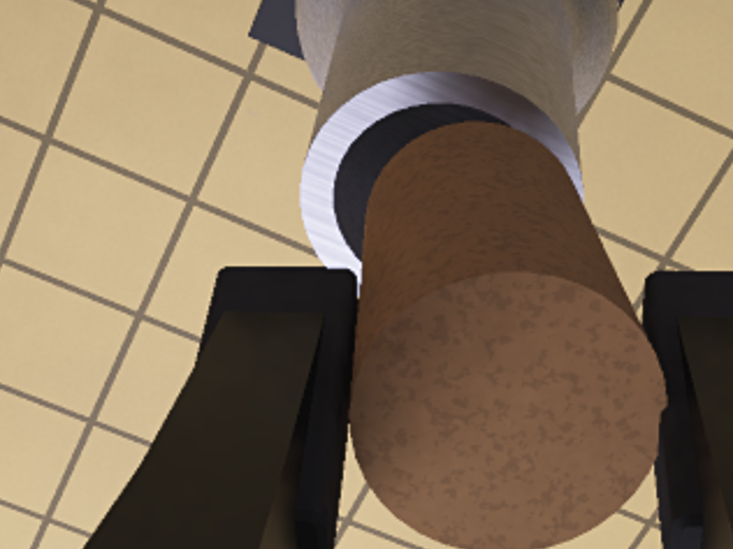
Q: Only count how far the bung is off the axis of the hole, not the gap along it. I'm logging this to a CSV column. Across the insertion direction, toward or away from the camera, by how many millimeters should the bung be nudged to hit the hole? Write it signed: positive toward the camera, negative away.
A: -2.6
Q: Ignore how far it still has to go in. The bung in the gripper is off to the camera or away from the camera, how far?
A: To the camera, 2.6 mm.
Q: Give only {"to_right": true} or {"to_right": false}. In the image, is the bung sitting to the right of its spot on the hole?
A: {"to_right": true}
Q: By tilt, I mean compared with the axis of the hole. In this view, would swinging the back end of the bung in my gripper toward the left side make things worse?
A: No
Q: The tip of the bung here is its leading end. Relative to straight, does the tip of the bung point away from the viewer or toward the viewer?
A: away
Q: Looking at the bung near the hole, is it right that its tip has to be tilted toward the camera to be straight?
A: Yes
